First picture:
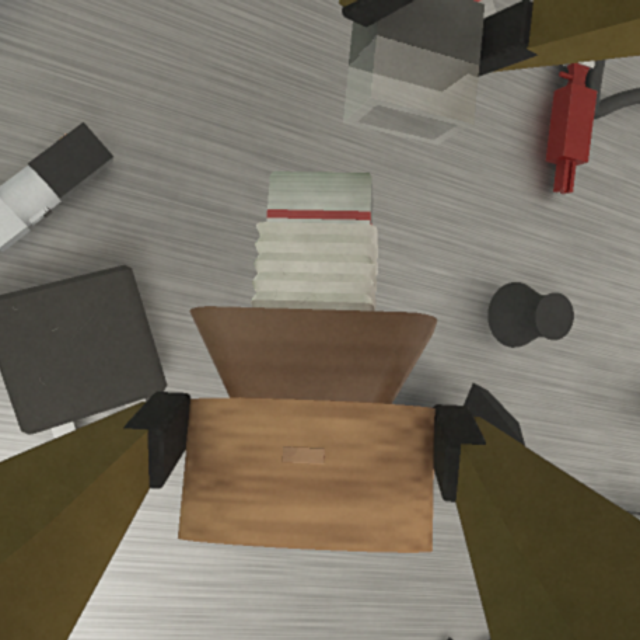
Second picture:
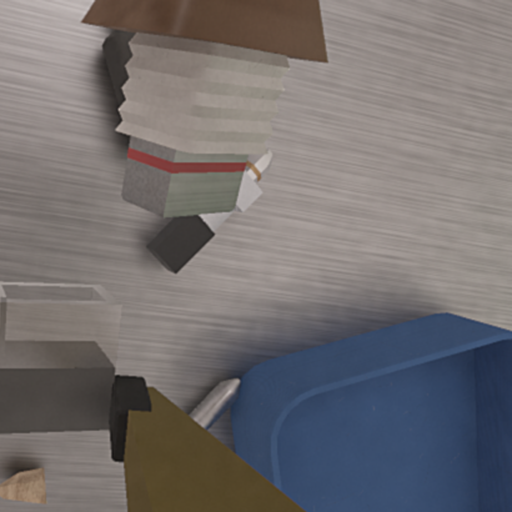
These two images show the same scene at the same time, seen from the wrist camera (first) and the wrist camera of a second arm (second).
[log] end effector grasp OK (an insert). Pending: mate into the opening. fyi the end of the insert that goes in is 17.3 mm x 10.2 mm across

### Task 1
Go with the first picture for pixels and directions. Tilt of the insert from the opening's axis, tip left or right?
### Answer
Left
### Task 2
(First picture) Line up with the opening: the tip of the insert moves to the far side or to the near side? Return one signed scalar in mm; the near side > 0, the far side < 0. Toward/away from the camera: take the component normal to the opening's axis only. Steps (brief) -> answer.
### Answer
The first picture: tip at [323, 184], opening at [406, 123]
The second picture: tip at [178, 206], opening at [52, 292]
Let g be the gap along the axis, d the offset away from the first picture's camera, and s the offset to the right in the first picture
s ≈ -14.4 mm
In the first picture it looks 11.2 mm out along the axis: 0.94 g + 0.35 d + 0.02 s = 11.2
In the second picture it looks 20.0 mm across the axis (right is positive): -0.53 d - 0.85 s = 20.0
Solving: g = 17.7 mm, d = -14.6 mm
Final answer: -14.6
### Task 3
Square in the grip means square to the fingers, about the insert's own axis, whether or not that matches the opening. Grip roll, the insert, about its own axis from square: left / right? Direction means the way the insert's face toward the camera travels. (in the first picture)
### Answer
Left
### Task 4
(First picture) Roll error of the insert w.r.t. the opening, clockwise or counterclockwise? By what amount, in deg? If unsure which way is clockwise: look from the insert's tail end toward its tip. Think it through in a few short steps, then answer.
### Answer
Across its tip, its midline runs from [277, 183] to [370, 185]
Matched to the opening, that would run from [278, 175] to [366, 193]
So it's rolled about 25° counterclockwise
Final answer: Counterclockwise, 25°
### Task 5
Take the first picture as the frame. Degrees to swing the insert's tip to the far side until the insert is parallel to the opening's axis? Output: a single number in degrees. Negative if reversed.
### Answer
-10
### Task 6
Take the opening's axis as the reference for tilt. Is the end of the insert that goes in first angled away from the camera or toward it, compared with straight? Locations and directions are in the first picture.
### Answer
away
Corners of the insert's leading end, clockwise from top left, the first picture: [273, 171], [369, 172], [370, 196], [282, 195]
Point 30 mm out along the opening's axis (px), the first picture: [392, 272]
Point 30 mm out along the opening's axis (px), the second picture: [65, 120]
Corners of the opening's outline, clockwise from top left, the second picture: [1, 284], [92, 287], [106, 301], [7, 298]
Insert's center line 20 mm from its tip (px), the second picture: [204, 80]
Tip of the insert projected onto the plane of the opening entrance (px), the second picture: [165, 307]
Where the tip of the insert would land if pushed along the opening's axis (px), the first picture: [333, 85]
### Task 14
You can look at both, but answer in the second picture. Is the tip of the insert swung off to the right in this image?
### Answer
No.
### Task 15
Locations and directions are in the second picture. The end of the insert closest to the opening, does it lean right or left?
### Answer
It leans left.
